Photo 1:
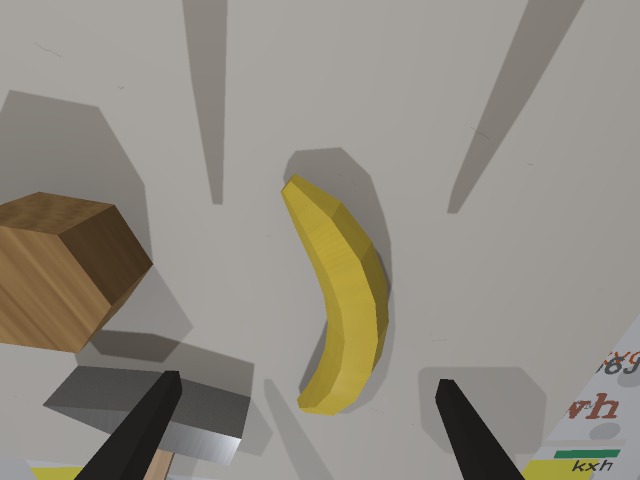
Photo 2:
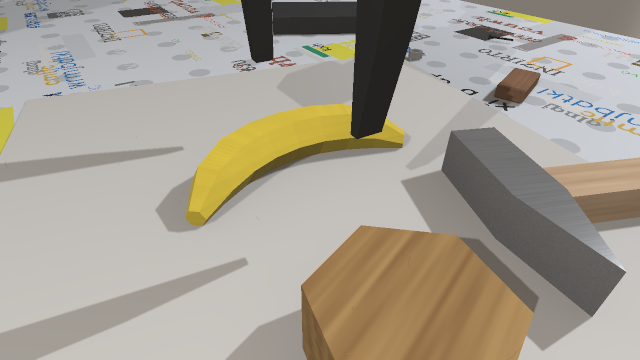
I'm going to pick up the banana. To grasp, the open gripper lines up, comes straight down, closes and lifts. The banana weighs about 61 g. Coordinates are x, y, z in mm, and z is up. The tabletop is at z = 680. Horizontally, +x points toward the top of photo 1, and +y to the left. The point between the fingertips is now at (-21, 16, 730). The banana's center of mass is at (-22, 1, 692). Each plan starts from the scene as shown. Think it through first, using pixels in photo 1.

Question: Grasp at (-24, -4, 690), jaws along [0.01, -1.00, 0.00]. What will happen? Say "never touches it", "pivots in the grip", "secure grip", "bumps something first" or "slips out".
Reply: Open fingertips: (254, 323) and (450, 322)
Their height above the table: 10 mm
Way in: clear.
The fingers overlap it by 16 mm from their tips.
Width at the pads: 30 mm
Once gripped, the pads press on it head-on.
Weight: about 61 g
Center of mass: (343, 321), 7 mm horizontally from the middle of where it's gripped
The pads can hold that.
Answer: secure grip

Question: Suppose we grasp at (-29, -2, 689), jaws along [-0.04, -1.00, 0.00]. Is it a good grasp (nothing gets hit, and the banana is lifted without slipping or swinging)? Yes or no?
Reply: Open fingertips: (251, 325) and (443, 331)
Their height above the table: 9 mm
Way in: clear.
The fingers overlap it by 17 mm from their tips.
Width at the pads: 30 mm
Once gripped, the pads press on it head-on.
Weight: about 61 g
Center of mass: (343, 321), 10 mm horizontally from the middle of where it's gripped
The pads can hold that.
Answer: Yes

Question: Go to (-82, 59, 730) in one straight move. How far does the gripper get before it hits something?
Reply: Path of the gripper's tip: (309, 384) to (219, 479)
Height above the table: 50 mm to 50 mm
Nothing is in the way.
Answer: All the way
